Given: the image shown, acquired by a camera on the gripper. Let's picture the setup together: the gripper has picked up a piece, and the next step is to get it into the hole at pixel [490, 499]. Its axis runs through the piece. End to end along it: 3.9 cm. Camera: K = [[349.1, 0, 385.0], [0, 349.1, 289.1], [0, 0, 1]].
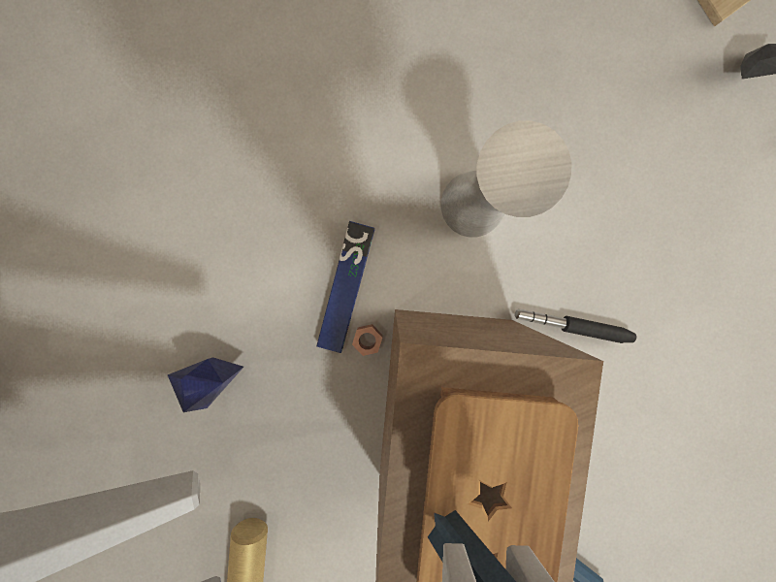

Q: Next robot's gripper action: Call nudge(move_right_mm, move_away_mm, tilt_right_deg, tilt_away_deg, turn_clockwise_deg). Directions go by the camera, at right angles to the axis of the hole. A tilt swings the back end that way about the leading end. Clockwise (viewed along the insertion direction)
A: nudge(17.2, -1.8, -16, 6, 3)
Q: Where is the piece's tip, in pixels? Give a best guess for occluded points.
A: (444, 527)
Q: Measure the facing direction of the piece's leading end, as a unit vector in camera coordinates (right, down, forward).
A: [-0.24, 0.10, 0.97]
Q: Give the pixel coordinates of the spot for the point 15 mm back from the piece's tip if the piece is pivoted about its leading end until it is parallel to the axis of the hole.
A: (453, 567)
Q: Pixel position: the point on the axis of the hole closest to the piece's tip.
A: (493, 506)
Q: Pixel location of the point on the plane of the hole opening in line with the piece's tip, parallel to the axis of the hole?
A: (442, 519)
